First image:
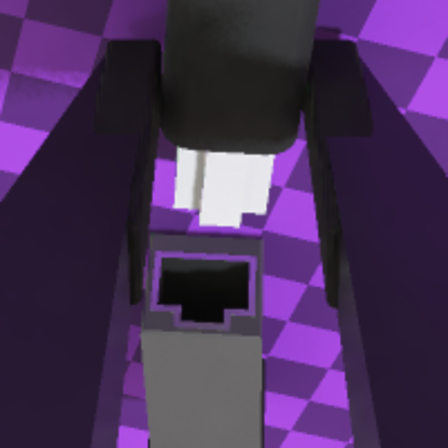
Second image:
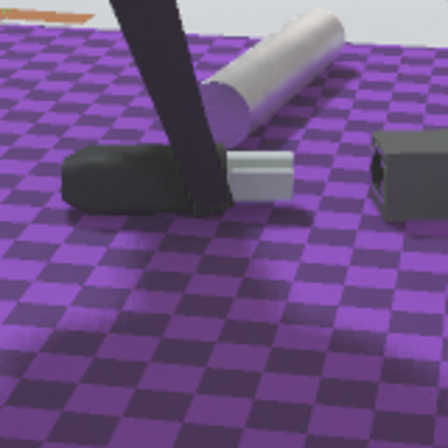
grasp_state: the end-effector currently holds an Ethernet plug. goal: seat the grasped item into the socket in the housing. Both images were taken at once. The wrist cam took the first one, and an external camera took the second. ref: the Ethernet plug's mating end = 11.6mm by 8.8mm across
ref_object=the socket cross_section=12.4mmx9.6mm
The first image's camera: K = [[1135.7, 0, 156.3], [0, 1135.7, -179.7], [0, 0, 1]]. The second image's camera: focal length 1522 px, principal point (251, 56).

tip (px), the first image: (219, 190)
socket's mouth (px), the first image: (204, 283)
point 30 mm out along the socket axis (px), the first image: (199, 137)
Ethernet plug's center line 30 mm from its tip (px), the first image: (238, 22)
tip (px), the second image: (292, 178)
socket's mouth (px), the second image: (377, 175)
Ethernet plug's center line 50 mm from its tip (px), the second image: (67, 179)
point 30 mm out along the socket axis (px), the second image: (243, 178)
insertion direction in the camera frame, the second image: [0.99, -0.02, 0.13]
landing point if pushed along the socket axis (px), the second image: (374, 176)
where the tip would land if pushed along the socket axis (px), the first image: (221, 277)

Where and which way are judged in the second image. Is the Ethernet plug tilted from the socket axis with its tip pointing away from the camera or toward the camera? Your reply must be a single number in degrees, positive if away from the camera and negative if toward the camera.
-5

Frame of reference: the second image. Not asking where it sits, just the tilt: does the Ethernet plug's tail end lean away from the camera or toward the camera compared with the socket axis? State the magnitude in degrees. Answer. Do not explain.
away, 5 deg

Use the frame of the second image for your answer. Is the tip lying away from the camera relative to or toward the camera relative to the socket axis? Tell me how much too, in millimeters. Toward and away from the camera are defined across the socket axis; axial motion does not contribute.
away, 2.5 mm

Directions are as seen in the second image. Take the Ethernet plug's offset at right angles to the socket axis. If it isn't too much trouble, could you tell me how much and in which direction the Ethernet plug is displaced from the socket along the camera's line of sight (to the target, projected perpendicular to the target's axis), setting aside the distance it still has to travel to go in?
2.5 mm away from the camera

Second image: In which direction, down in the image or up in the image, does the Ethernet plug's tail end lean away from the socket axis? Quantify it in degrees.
up, 1 deg
